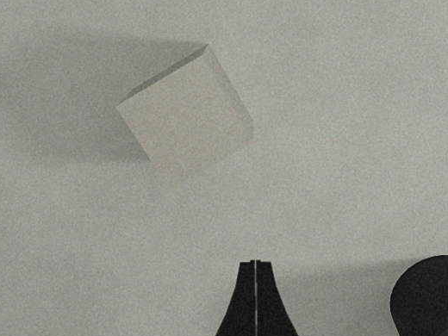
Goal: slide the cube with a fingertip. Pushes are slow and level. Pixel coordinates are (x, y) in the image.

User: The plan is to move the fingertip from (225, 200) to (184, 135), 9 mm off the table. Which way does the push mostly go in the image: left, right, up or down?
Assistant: up

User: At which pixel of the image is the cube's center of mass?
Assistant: (189, 113)

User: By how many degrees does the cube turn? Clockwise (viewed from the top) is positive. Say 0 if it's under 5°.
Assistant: 28
